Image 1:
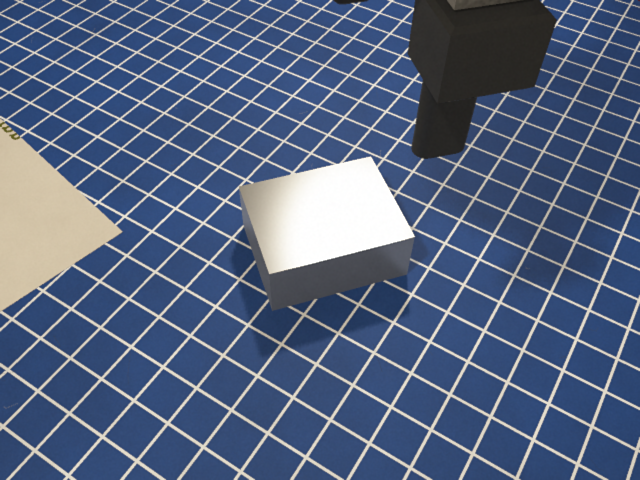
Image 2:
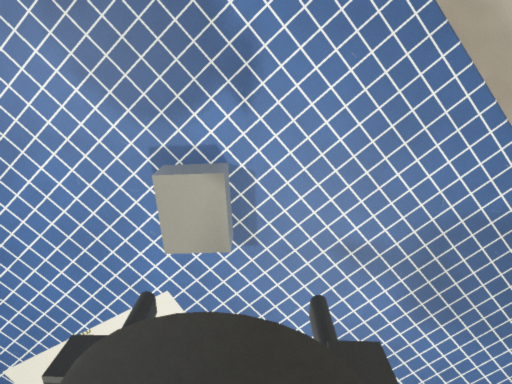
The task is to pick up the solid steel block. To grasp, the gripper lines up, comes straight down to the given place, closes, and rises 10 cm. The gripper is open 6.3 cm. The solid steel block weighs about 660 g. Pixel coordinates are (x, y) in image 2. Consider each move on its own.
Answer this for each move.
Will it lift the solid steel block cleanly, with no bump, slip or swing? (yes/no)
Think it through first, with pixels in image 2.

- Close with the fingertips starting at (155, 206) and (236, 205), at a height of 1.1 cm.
Way in: clear.
The fingers overlap it by 1.6 cm from their tips.
Width at the pads: 4.9 cm
Once gripped, the pads press on it head-on.
Weight: about 660 g
Center of mass: (196, 208), 0.2 cm horizontally from the middle of where it's gripped
The pads can hold that.
Answer: yes

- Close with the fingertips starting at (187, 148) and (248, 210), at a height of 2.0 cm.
Way in: clear.
The fingers overlap it by 0.7 cm from their tips.
They meet a corner or a slope.
That's too steep for friction to hold.
Answer: no

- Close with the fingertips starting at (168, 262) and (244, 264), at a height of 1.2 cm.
Way in: clear.
Between the pads: nothing. They close 1.1 cm to the side of it.
Answer: no

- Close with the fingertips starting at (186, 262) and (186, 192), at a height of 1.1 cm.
Way in: a finger hits the solid steel block at (189, 197).
Answer: no

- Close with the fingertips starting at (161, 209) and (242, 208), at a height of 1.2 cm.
Way in: clear.
The fingers overlap it by 1.5 cm from their tips.
Width at the pads: 5.0 cm
Once gripped, the pads press on it head-on.
Weight: about 660 g
Center of mass: (196, 208), 0.1 cm horizontally from the middle of where it's gripped
The pads can hold that.
Answer: yes

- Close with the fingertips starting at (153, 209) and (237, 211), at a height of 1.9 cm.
Way in: clear.
The fingers overlap it by 0.8 cm from their tips.
Width at the pads: 5.0 cm
Once gripped, the pads press on it head-on.
Weight: about 660 g
Center of mass: (196, 208), 0.1 cm horizontally from the middle of where it's gripped
The pads can hold that.
Answer: yes

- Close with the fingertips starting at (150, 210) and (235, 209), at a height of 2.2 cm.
Way in: clear.
The fingers overlap it by 0.5 cm from their tips.
Width at the pads: 5.0 cm
Once gripped, the pads press on it head-on.
Weight: about 660 g
Center of mass: (196, 208), 0.3 cm horizontally from the middle of where it's gripped
The pads can hold that.
Answer: yes

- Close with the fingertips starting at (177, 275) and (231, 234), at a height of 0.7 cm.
Way in: a finger hits the solid steel block at (229, 238).
Answer: no
